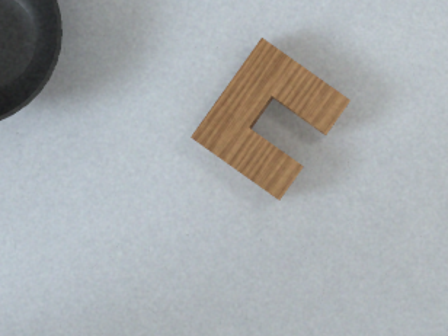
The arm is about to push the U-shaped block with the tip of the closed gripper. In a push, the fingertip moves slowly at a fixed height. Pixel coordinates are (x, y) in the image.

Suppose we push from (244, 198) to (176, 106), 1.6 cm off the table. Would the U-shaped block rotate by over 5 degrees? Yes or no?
Yes

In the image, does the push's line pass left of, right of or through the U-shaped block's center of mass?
Left of it
